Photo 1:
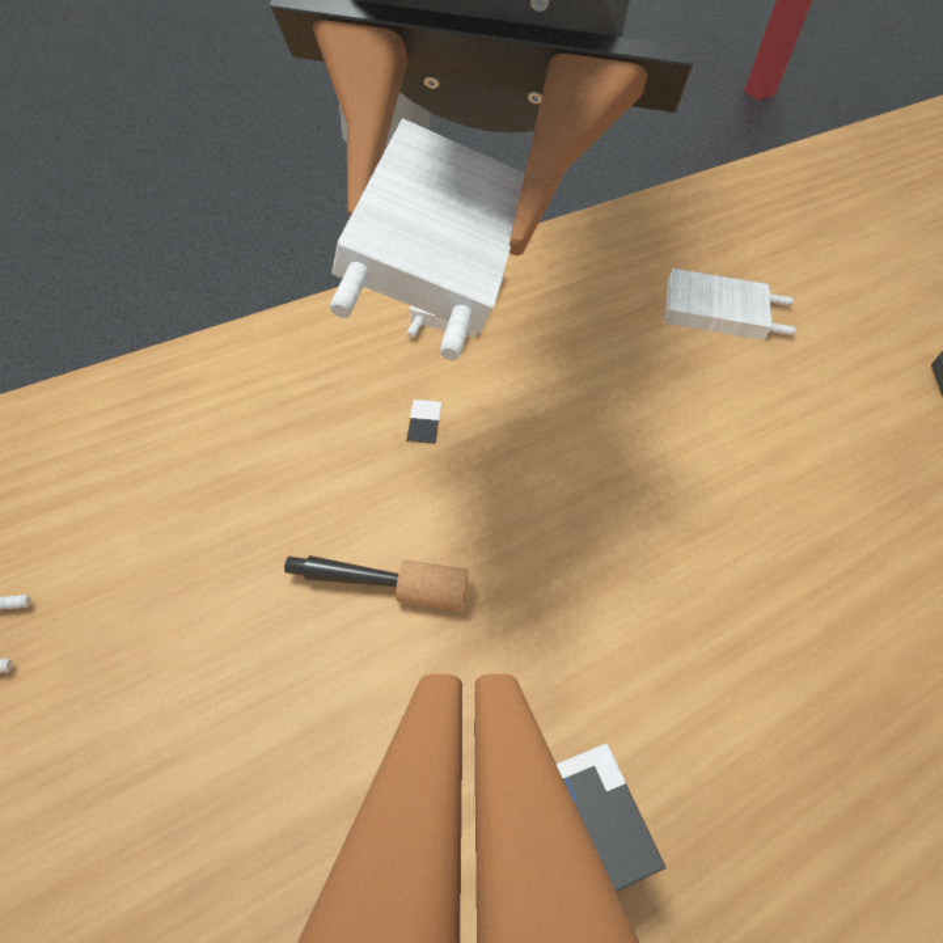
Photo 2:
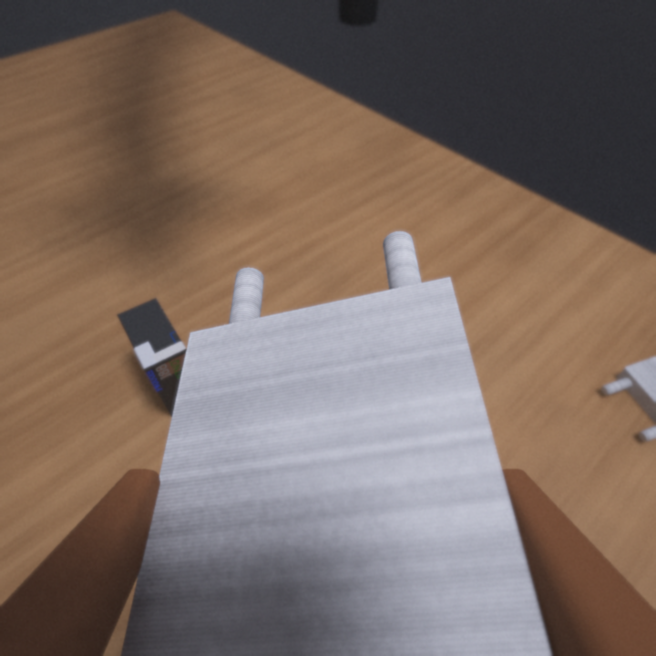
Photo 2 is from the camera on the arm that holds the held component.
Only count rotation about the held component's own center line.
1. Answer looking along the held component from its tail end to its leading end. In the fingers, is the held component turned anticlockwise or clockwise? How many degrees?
17 deg anticlockwise
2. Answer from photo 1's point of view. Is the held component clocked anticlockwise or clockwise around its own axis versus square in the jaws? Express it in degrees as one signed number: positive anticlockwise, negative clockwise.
-17
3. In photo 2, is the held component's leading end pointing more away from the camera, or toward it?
away
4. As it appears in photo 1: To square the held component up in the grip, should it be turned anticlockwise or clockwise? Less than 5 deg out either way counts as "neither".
anticlockwise
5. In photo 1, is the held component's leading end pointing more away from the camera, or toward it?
toward
